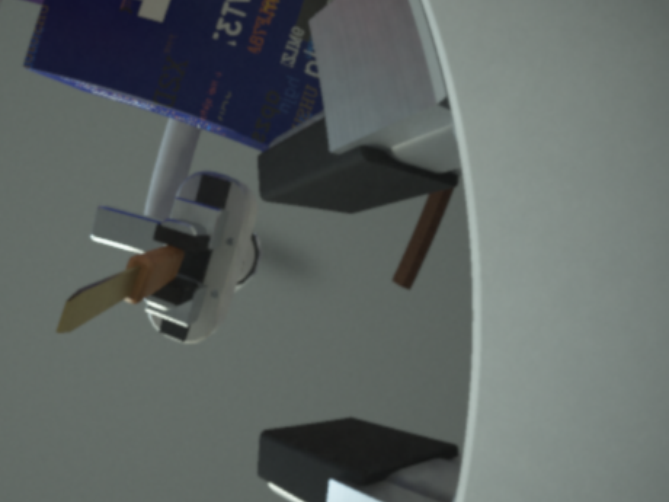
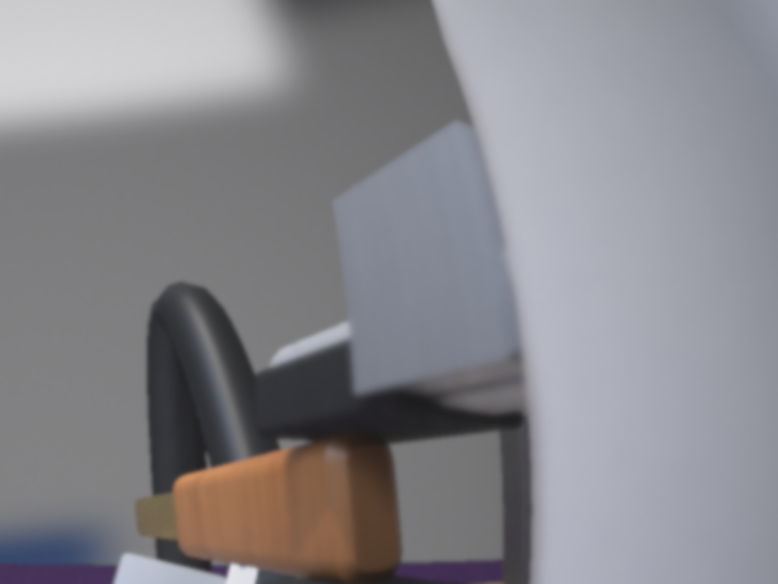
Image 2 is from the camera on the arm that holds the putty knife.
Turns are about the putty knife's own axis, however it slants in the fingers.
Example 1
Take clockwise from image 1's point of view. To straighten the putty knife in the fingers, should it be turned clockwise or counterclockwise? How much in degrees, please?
6° counterclockwise
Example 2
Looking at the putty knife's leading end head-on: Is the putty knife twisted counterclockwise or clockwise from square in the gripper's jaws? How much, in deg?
6° clockwise
